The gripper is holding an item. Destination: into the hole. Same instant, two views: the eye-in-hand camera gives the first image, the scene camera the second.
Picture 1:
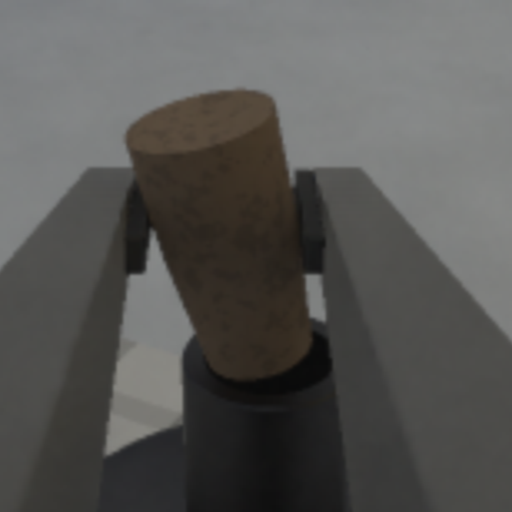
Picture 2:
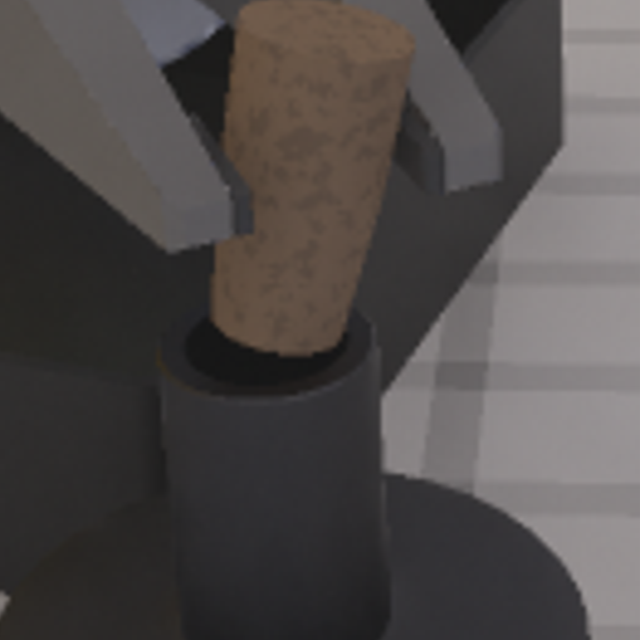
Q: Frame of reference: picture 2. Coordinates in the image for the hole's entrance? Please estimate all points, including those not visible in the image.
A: (266, 341)

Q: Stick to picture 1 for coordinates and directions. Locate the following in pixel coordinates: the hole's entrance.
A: (269, 355)

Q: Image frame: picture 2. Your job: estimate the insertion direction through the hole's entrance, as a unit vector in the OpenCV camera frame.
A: [0.05, 0.94, 0.35]

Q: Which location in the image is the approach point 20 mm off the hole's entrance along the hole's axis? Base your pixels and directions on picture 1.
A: (273, 225)

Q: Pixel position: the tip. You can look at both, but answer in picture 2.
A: (277, 322)

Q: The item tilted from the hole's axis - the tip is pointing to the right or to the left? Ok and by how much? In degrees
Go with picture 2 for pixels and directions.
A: 13° left

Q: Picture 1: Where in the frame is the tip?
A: (259, 347)

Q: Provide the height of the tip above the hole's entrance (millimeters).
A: 1.7

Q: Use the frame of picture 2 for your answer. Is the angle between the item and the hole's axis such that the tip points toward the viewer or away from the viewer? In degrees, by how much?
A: 4° toward

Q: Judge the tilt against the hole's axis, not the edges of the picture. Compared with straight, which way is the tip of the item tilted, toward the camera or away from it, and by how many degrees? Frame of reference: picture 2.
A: Toward the camera, 4°

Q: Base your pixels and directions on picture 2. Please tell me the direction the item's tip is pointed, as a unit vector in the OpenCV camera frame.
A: [-0.16, 0.95, 0.27]

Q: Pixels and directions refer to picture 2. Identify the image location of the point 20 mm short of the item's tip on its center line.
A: (306, 149)

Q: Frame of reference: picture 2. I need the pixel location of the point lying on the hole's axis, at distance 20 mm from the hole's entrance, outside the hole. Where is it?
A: (254, 172)

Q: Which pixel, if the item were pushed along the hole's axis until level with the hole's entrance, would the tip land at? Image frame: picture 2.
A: (278, 336)

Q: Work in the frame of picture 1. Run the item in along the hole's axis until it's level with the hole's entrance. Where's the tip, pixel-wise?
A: (259, 357)

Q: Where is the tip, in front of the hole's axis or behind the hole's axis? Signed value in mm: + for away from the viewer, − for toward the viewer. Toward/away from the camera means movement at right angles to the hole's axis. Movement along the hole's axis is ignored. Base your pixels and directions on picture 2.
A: 0.8

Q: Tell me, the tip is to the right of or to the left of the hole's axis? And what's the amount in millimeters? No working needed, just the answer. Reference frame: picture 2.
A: 1.3 mm right

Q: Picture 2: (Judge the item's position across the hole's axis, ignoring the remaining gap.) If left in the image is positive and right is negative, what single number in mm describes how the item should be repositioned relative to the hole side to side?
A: +1.3 mm
